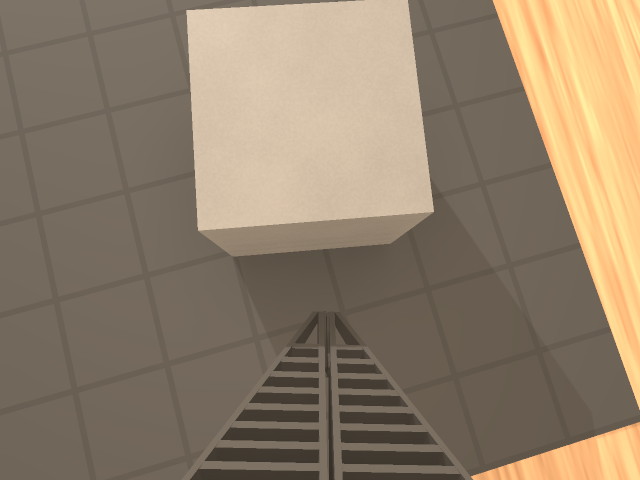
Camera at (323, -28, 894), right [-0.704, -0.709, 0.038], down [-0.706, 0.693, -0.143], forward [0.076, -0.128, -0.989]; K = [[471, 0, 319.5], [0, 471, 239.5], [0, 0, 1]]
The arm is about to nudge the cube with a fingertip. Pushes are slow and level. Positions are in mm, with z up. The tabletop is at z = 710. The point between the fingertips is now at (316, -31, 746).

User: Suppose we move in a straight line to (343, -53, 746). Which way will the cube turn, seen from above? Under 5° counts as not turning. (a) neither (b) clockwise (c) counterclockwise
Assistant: a
